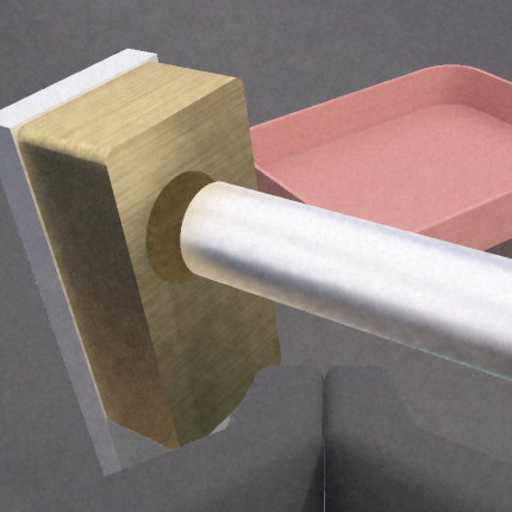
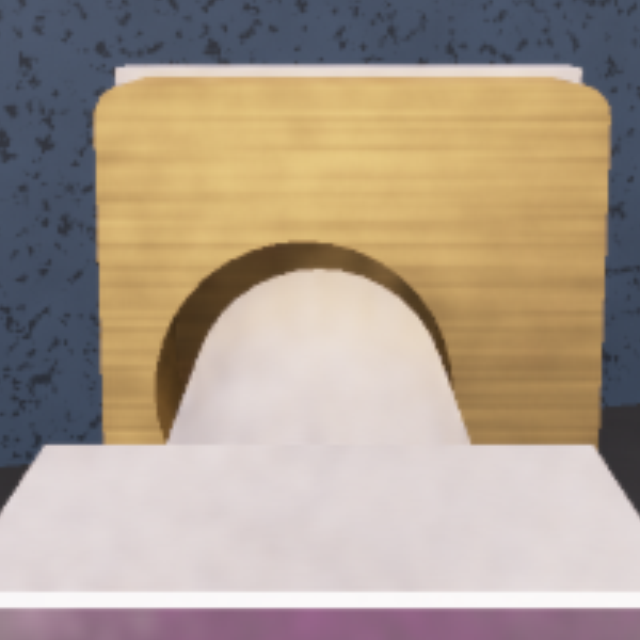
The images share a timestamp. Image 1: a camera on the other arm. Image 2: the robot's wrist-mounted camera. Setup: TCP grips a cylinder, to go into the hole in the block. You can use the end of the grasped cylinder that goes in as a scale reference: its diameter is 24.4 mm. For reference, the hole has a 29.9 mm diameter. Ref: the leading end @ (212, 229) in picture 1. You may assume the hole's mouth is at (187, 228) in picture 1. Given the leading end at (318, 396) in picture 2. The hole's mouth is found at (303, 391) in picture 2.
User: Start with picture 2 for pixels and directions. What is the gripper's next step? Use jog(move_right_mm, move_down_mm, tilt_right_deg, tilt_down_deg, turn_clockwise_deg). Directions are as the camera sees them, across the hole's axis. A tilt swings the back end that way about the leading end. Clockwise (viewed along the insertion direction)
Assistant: jog(-1.5, 0.9, 0, 0, 0)
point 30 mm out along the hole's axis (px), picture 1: (280, 257)
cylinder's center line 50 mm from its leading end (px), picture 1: (382, 280)
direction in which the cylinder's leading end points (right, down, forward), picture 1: [-0.83, -0.30, 0.47]
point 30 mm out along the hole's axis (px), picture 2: (300, 453)
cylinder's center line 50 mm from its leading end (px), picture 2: (318, 518)
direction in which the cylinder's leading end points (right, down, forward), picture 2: [0.00, -0.26, 0.97]
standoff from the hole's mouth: 7.6 mm
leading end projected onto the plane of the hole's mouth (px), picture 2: (318, 382)
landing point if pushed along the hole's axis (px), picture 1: (190, 222)
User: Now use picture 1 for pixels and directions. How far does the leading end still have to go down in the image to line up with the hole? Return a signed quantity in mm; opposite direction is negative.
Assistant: 1.7
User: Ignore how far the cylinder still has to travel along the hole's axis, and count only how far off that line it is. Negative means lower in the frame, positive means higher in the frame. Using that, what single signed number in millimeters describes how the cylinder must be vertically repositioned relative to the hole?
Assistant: -1.7 mm
